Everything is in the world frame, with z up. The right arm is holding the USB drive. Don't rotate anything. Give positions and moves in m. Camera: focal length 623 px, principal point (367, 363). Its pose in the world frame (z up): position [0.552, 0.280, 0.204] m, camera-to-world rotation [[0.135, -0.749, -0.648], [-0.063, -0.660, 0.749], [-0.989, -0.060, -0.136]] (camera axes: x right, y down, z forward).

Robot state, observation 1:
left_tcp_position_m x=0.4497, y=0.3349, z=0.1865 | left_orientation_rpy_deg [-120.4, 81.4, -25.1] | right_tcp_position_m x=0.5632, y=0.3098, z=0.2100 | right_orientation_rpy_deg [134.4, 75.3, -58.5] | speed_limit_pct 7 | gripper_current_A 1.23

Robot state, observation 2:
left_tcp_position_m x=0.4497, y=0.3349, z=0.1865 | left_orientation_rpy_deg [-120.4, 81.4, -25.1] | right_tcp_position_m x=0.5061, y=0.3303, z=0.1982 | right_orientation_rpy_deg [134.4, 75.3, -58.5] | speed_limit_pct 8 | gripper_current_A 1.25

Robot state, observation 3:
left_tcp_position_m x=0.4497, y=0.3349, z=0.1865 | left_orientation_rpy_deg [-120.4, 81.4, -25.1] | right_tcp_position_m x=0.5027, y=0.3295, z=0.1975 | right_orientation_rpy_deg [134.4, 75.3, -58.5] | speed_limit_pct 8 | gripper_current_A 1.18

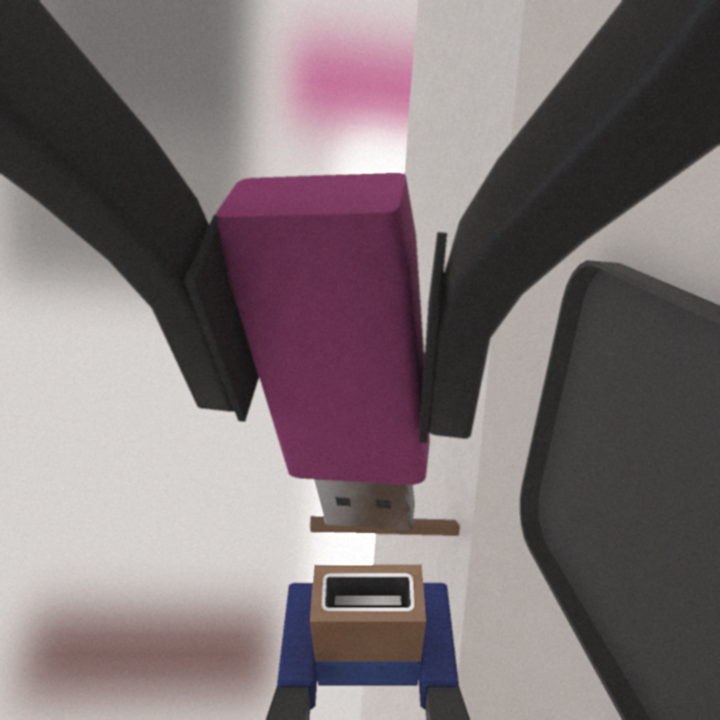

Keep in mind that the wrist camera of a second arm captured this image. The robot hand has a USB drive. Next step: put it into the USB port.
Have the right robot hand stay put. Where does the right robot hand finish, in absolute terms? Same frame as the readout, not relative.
x=0.5027, y=0.3295, z=0.1975
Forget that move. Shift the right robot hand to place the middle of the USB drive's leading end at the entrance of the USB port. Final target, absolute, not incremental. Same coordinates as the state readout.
x=0.4895, y=0.3253, z=0.1963
